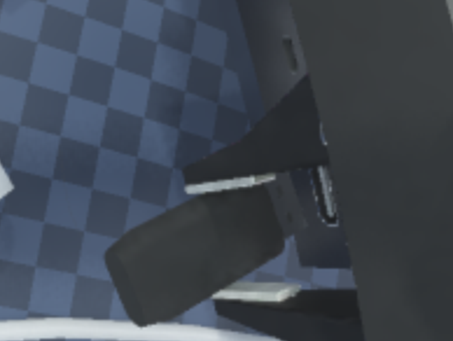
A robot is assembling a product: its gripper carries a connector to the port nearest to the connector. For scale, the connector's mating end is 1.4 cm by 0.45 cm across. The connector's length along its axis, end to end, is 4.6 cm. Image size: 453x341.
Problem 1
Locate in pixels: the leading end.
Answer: [291, 197]

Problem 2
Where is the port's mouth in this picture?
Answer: [323, 192]

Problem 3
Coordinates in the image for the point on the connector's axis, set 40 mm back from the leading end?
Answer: [148, 276]

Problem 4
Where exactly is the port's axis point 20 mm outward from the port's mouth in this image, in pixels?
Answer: [255, 214]

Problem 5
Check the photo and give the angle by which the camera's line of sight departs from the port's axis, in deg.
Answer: 47°

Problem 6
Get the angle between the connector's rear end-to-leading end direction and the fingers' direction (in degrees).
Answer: 93°

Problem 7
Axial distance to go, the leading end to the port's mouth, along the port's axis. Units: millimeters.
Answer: 5 mm

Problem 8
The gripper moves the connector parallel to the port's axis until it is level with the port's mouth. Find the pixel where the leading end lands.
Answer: [308, 191]

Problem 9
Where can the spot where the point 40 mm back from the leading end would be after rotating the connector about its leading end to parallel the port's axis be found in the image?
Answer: [138, 246]

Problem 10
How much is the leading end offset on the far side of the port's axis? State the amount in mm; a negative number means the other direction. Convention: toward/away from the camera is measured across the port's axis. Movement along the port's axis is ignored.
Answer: +5

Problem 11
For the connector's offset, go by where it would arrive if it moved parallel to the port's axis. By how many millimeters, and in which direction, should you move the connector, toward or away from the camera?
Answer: 5 mm toward the camera

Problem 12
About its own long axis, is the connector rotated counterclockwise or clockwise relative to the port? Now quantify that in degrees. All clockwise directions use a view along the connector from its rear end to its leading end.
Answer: 0°

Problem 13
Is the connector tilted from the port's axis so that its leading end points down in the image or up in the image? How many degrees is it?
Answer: up, 9°

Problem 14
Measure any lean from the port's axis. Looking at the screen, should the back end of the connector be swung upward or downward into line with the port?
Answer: upward

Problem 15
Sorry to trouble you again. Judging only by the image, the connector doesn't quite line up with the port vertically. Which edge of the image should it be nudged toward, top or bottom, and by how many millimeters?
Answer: Bottom, 1 mm

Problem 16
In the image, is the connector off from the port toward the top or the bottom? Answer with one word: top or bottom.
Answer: top
